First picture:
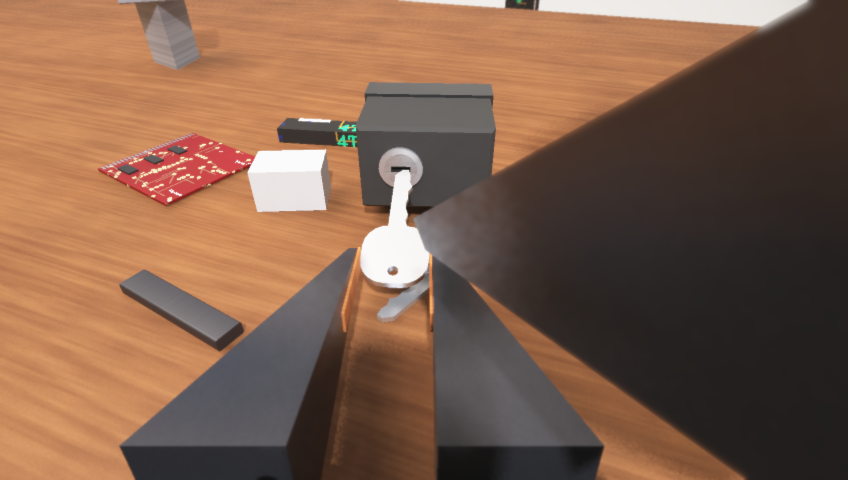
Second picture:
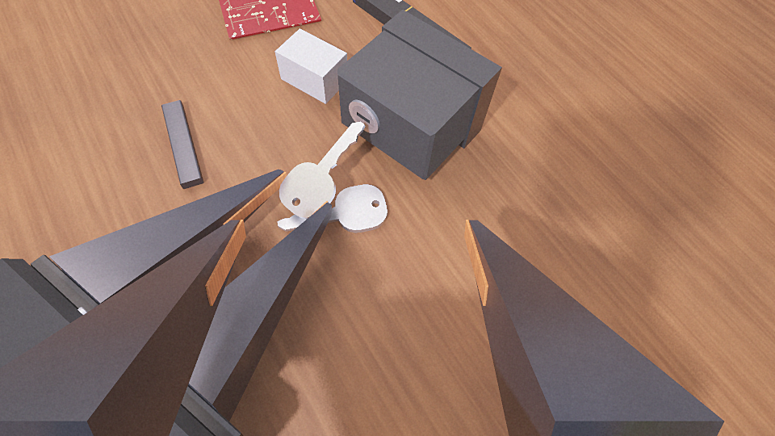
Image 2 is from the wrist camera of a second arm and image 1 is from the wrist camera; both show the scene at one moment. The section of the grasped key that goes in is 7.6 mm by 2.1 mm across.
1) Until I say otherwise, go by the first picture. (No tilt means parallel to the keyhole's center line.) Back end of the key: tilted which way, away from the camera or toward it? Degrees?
Away from the camera, 19°

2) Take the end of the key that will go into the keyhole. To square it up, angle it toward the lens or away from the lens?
Away from the lens

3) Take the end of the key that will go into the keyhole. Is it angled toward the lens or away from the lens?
Toward the lens

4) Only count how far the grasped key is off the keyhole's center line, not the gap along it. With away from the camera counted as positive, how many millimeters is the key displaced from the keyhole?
-1.0 mm

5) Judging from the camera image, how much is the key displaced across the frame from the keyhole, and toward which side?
2.3 mm toward the right

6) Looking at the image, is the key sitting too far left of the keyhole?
No

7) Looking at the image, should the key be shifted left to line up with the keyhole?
Yes
